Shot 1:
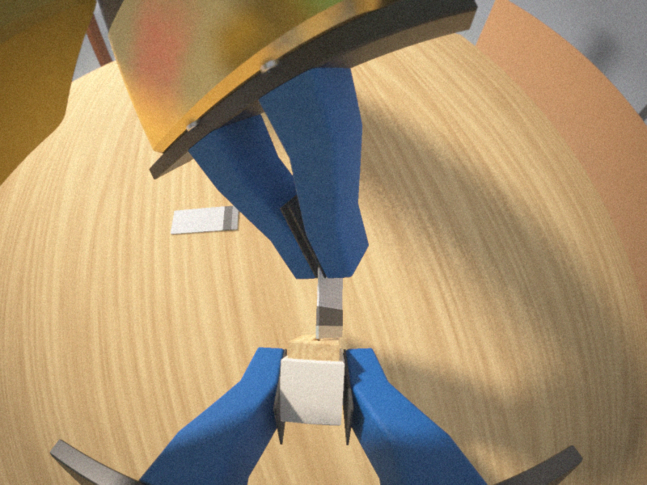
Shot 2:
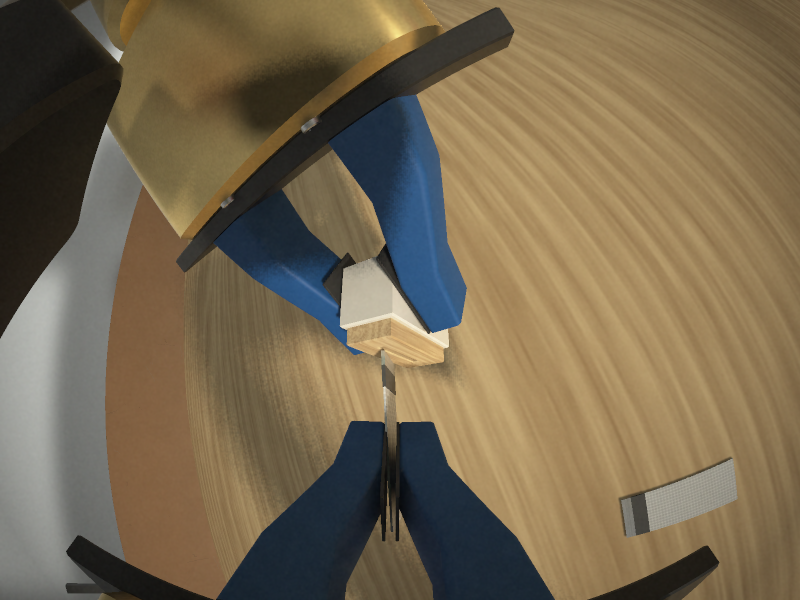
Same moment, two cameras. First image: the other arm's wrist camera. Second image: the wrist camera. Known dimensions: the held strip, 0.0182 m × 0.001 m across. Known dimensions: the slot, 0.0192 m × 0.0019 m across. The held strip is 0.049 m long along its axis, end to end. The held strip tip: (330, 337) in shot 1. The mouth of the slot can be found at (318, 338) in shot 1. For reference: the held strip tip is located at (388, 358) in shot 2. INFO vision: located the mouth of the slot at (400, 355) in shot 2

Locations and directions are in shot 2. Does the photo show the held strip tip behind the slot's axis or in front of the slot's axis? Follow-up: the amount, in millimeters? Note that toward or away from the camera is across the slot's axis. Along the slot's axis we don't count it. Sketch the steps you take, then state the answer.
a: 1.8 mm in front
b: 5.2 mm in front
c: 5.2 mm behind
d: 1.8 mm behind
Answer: Shot 2: leading end at (388, 358), slot at (400, 355)
Shot 1: leading end at (330, 337), slot at (318, 338)
Let g be the gap along the axis, d the offset away from shot 2's camera, and s the offset to the right in shot 2
s ≈ -3.5 mm
In shot 2 it looks 0.8 mm out along the axis: 0.96 g + 0.27 d + 0.01 s = 0.8
In shot 1 it looks 3.9 mm across the axis (right is positive): 0.6 d - 0.8 s = 3.9
Solving: g = 0.4 mm, d = 1.8 mm
Answer: d
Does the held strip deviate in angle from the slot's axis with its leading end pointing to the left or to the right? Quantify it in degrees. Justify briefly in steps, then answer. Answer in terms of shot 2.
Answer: Leading end at (388, 358)
30 mm back along its center line: (393, 460)
If it were straight, that would be at (389, 460)
The difference has a component of 4.1 px to the right
At about 3.6 px/mm, that's 4.1 / 3.6 = 1.1 mm
Its tail end leans asin(1.1 / 30) = 2° that way, so its leading end points to the left
Answer: left, 2 deg
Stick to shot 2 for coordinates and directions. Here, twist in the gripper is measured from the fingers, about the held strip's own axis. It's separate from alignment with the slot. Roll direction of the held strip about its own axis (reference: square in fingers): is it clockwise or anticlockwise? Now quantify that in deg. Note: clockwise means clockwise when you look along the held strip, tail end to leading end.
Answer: anticlockwise, 8 deg
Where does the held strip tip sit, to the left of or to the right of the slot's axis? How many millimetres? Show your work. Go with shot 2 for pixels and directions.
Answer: Leading end at (388, 358), slot at (400, 355)
Gap along the axis ≈ 0.4 mm
Pushed straight in, it lands at (388, 357)
Its miss has a component of 11.8 px to the left
Scale that way ≈ 3.4 px/mm
Offset = 11.8 / 3.4 = 3.5 mm
Answer: left, 3.5 mm
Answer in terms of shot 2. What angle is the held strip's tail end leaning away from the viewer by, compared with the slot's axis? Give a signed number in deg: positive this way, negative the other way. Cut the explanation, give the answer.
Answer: 1
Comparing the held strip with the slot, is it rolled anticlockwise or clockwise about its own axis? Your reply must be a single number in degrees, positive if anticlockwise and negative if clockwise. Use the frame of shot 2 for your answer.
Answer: -24
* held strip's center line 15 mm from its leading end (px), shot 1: (331, 293)
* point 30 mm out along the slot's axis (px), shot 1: (322, 250)
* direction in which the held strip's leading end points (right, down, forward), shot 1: [-0.02, 0.95, -0.31]
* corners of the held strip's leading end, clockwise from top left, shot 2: (381, 350), (384, 350), (394, 364), (391, 365)
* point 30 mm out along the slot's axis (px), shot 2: (401, 459)
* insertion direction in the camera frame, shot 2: [-0.02, -0.90, 0.43]
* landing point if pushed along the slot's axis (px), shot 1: (330, 338)
